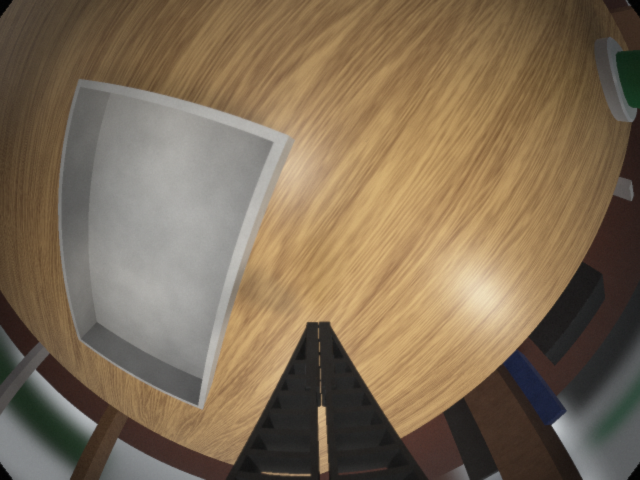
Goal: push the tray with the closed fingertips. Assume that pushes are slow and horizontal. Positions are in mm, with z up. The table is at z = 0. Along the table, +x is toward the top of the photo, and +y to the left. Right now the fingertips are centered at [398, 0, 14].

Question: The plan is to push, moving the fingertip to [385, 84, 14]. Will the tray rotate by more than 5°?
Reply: Yes.
